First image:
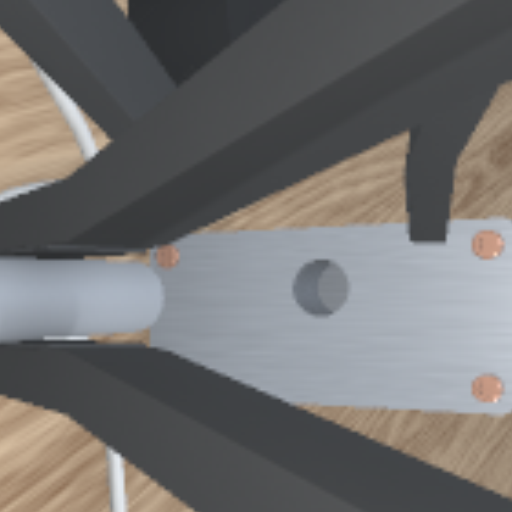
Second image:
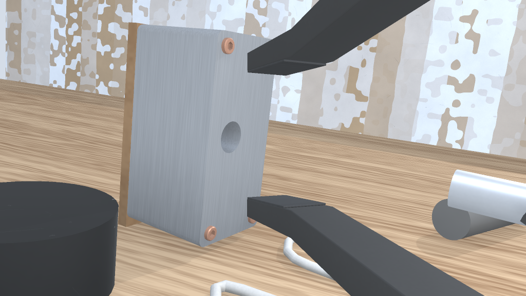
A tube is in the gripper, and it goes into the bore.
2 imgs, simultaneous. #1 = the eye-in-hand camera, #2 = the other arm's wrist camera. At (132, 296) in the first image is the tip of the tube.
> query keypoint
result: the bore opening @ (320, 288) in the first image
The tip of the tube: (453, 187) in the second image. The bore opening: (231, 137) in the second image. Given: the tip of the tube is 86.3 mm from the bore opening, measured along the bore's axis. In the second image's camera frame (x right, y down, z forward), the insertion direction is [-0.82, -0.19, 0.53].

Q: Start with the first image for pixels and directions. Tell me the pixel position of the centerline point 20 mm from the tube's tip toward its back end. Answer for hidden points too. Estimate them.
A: (64, 298)

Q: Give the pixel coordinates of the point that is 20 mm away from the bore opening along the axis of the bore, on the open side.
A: (287, 288)

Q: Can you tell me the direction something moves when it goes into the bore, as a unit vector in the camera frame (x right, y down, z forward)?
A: [0.61, -0.04, 0.80]

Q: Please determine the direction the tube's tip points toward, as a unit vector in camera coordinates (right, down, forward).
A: [0.61, -0.04, 0.80]

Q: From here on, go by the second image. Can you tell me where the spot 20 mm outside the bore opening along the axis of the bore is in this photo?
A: (272, 146)

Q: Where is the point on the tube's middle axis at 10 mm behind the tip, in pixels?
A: (488, 196)

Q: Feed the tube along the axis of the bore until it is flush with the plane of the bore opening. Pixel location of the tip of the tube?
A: (232, 137)

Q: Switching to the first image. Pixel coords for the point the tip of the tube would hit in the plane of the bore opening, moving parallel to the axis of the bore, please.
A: (320, 291)

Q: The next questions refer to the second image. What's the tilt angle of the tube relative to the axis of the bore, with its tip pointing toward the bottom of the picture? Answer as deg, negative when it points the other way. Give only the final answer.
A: 0

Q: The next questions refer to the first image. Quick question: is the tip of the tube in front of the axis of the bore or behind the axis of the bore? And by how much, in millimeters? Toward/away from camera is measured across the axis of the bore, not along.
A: 0.1 mm in front
